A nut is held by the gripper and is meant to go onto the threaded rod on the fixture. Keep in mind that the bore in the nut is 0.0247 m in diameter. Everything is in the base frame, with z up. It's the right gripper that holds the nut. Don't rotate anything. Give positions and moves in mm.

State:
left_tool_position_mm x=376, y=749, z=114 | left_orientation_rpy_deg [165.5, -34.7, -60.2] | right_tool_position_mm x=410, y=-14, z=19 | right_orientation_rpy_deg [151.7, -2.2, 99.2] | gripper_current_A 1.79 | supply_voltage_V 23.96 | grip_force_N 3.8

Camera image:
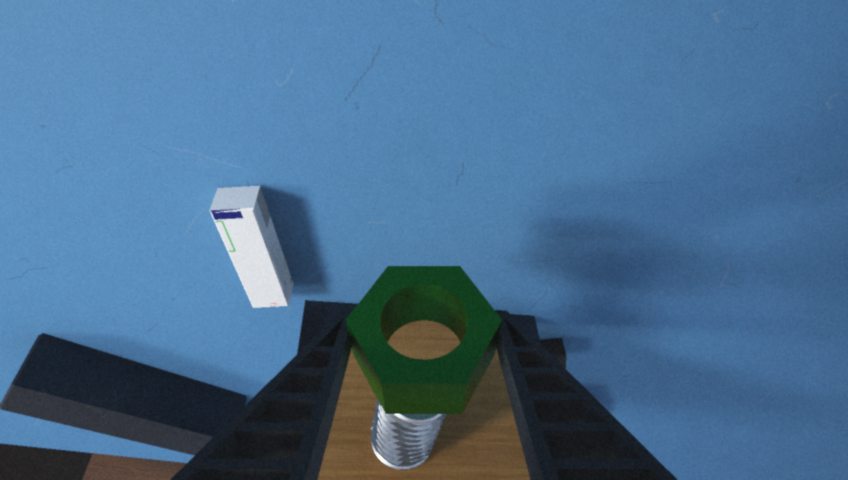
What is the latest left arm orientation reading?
[165.5, -34.7, -60.2]
